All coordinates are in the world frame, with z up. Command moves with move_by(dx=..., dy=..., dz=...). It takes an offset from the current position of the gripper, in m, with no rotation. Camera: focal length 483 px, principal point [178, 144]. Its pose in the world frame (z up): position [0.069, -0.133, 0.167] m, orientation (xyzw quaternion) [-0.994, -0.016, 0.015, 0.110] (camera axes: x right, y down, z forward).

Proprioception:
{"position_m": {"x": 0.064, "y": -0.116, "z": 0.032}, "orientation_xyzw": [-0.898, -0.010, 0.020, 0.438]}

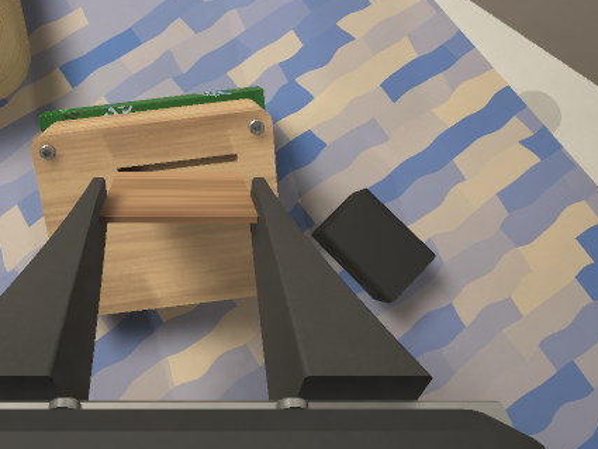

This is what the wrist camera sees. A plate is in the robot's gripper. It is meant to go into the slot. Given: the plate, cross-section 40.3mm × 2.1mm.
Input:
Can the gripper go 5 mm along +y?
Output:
move_by(dx=0.000, dy=0.005, dz=0.000)
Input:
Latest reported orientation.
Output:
[-0.898, -0.010, 0.020, 0.438]
